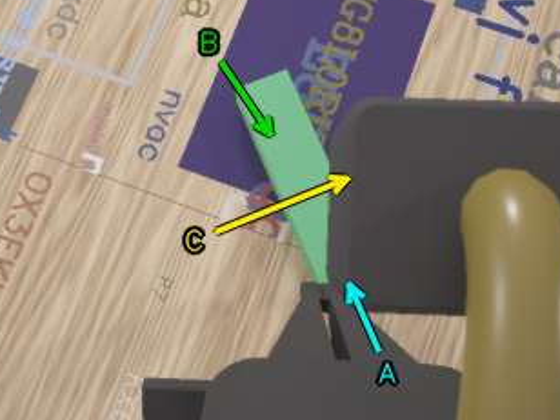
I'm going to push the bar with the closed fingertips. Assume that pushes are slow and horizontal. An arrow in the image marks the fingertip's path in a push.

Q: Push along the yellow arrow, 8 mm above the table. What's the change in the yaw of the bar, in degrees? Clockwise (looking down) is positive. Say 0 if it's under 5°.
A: -40
